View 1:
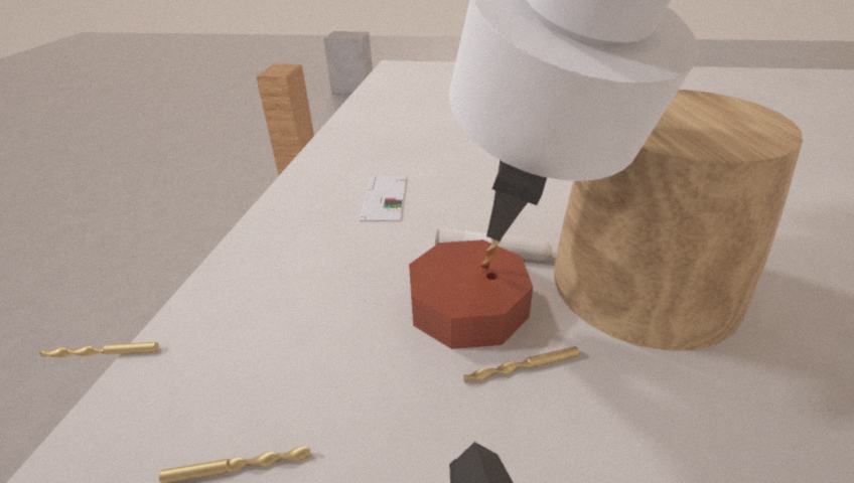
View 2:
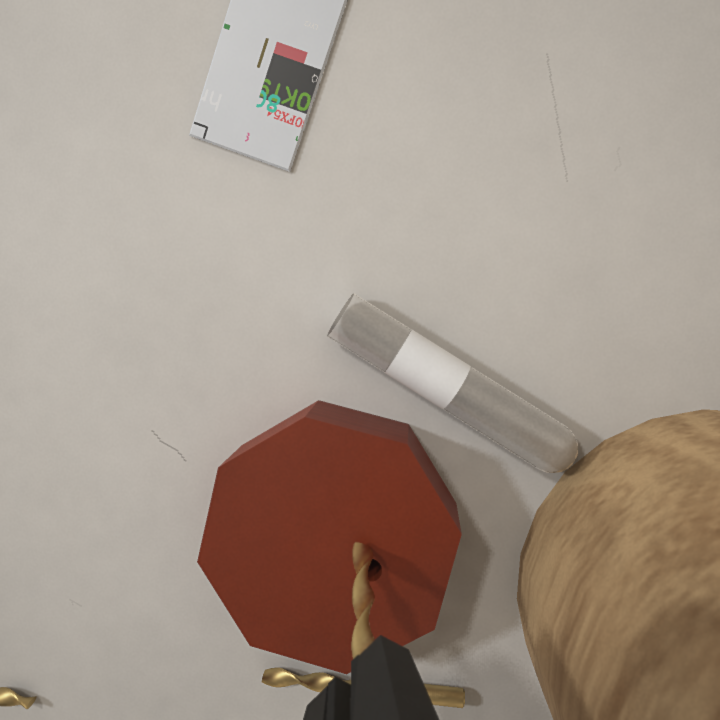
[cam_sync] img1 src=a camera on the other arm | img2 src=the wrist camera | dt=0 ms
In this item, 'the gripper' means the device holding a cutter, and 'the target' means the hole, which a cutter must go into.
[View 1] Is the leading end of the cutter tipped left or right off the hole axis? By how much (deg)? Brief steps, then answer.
Leading end at (484, 266)
20 mm back along its center line: (494, 243)
If it were straight, that would be at (485, 235)
The difference has a component of 8.8 px right
At about 2.0 px/mm, that's 8.8 / 2.0 = 4.4 mm
Its back end leans asin(4.4 / 20) = 13° that way, so its leading end points left
Answer: Left, 13 degrees
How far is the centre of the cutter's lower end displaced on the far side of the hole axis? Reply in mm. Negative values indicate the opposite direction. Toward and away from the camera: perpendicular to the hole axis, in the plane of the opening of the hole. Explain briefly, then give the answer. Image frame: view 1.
View 1: leading end at (484, 266), hole at (491, 276)
View 2: leading end at (362, 547), hole at (369, 570)
Let g be the gap along the axis, d the offset away from view 1's camera, and s the offset to the right in view 1
s ≈ -4.3 mm
In view 1 it looks 4.6 mm out along the axis: 0.77 g + 0.63 d + 0.01 s = 4.6
In view 2 it looks -4.8 mm out along the axis: 0.44 g - 0.86 d + 0.26 s = -4.8
Solving: g = 1.8 mm, d = 5.2 mm
Answer: 5.2
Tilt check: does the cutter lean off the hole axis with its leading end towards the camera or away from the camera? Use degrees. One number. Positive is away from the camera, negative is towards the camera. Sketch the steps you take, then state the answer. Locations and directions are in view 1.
Leading end at (484, 266)
20 mm back along its center line: (494, 243)
If it were straight, that would be at (485, 235)
The difference has a component of 5.6 px towards the camera
At about 1.14 px/mm, that's 5.6 / 1.14 = 4.9 mm
Its back end leans asin(4.9 / 20) = 14° that way, so its leading end points away from the camera
Answer: 14
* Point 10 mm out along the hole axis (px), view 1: (492, 261)
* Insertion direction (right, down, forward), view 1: [0.03, 0.82, 0.58]
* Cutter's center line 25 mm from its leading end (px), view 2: (363, 633)
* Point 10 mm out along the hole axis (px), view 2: (366, 590)
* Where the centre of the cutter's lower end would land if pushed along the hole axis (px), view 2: (363, 544)
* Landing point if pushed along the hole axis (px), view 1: (484, 269)
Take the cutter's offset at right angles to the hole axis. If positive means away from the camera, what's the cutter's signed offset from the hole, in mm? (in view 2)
-6.1 mm
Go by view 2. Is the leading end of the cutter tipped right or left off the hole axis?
Left
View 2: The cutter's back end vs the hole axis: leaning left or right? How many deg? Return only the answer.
Right, 8 degrees
